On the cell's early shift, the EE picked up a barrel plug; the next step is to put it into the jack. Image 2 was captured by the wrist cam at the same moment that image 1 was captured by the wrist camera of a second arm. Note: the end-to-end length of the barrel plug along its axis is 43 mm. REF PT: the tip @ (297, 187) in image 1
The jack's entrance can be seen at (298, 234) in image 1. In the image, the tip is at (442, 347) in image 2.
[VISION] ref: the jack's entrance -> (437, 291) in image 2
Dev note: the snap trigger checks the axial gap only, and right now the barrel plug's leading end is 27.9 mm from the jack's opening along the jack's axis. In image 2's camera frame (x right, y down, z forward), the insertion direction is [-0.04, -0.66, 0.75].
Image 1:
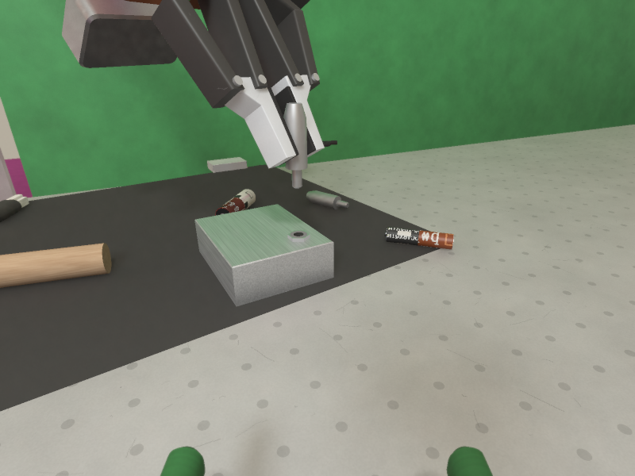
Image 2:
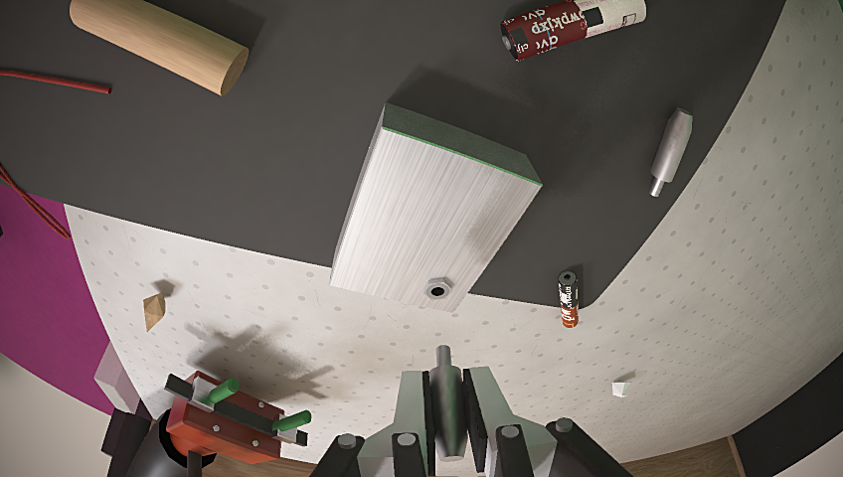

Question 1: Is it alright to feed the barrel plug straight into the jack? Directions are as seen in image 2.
Yes. It's lined up and straight, so slide it straight in.
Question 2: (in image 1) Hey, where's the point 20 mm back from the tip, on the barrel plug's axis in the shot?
(295, 150)
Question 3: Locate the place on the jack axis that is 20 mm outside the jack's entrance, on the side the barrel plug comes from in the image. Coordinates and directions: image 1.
(297, 201)
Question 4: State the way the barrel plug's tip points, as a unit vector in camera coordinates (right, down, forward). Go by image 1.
[0.01, 0.91, 0.41]
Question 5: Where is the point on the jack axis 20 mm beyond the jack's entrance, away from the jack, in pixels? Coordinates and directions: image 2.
(441, 330)
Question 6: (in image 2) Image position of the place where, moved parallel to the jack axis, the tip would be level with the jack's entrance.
(437, 291)
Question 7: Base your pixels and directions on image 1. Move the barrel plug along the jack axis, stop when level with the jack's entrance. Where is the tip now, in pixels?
(298, 234)
